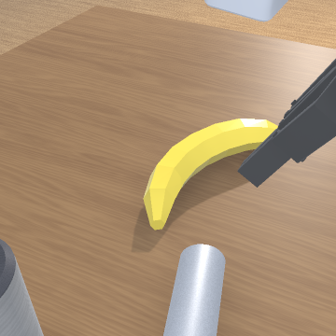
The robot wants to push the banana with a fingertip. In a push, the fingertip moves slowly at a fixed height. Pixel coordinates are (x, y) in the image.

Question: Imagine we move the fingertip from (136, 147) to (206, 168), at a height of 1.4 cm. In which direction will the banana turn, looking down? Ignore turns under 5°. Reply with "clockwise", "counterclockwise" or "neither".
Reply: counterclockwise
